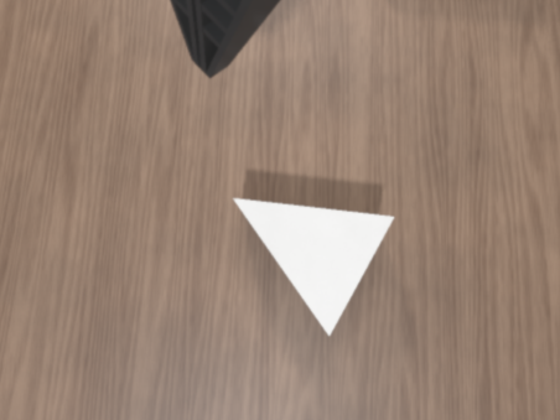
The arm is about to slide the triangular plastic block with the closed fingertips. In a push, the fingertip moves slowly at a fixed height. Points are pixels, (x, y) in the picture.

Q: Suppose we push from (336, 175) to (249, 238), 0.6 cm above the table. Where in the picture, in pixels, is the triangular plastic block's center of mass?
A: (315, 249)

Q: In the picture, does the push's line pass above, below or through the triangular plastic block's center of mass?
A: Above it

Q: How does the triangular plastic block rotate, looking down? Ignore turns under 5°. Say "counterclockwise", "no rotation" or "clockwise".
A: counterclockwise
